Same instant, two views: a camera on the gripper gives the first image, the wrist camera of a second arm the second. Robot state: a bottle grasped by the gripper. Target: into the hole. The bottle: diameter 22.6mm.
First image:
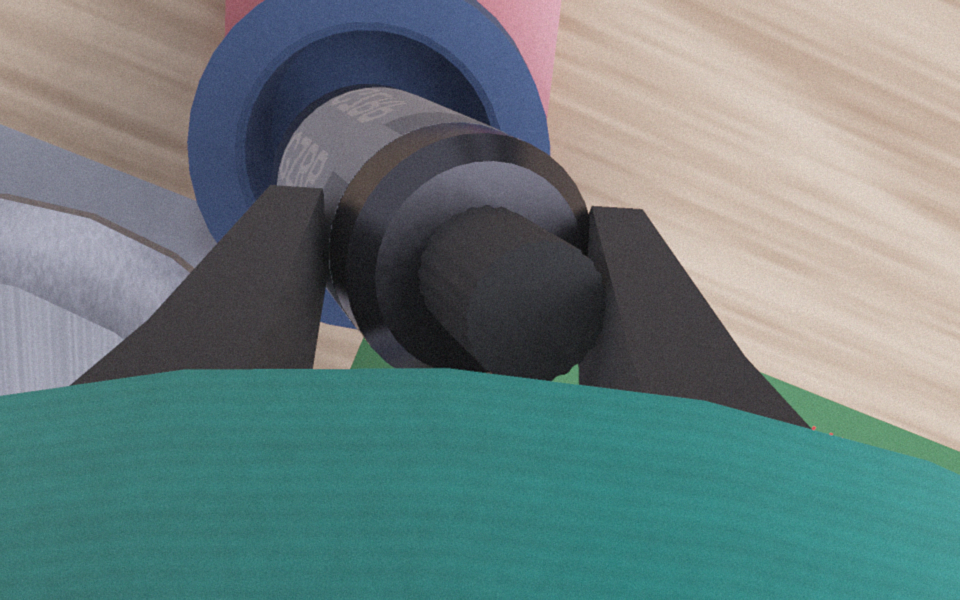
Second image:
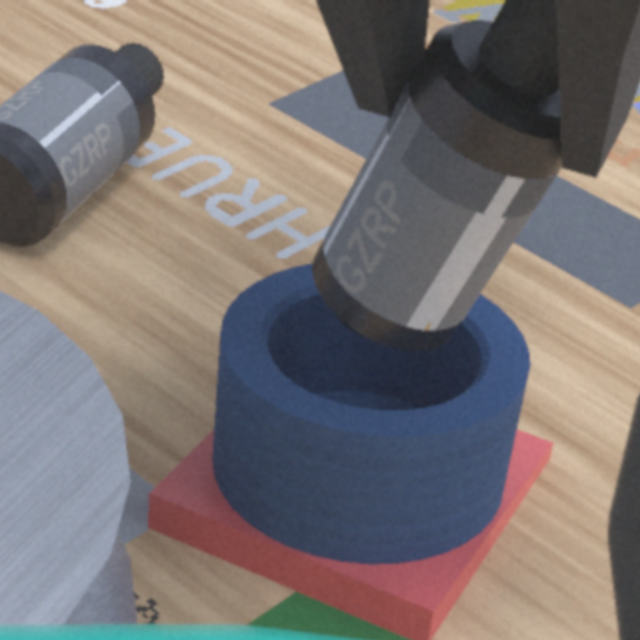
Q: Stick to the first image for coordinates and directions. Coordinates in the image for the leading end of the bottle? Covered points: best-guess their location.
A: (363,178)
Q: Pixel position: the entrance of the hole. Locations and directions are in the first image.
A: (369,160)
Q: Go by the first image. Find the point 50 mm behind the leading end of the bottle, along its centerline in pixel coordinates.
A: (522,301)
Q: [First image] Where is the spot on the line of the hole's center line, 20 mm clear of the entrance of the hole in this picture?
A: (352,195)
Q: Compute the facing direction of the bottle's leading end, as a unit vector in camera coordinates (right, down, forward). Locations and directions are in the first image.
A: [-0.34, -0.29, 0.89]
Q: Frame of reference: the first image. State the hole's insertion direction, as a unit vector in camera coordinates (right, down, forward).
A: [-0.01, -0.32, 0.95]
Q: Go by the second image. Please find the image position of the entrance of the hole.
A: (375,341)
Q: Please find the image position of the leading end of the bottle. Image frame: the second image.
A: (379,303)
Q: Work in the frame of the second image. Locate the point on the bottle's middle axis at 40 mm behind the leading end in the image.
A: (514,74)
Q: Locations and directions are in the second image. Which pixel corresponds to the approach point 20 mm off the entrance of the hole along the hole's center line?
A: (392,220)
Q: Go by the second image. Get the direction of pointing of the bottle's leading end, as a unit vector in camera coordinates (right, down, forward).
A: [-0.38, 0.62, 0.68]
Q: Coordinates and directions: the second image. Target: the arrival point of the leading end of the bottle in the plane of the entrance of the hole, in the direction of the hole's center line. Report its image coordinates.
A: (373,344)
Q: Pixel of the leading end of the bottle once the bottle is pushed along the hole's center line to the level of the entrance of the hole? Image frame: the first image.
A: (369,166)
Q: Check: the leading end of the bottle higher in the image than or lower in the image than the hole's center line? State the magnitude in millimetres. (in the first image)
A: Lower, 0.8 mm
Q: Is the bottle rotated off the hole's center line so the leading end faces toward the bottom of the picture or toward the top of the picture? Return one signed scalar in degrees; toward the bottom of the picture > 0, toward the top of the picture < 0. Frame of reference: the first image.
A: 0
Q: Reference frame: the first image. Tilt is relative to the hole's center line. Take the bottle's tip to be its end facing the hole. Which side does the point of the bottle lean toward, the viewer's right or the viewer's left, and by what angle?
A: The viewer's left, 20°
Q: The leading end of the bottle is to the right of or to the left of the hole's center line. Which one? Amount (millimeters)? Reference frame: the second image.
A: Left, 0.3 mm
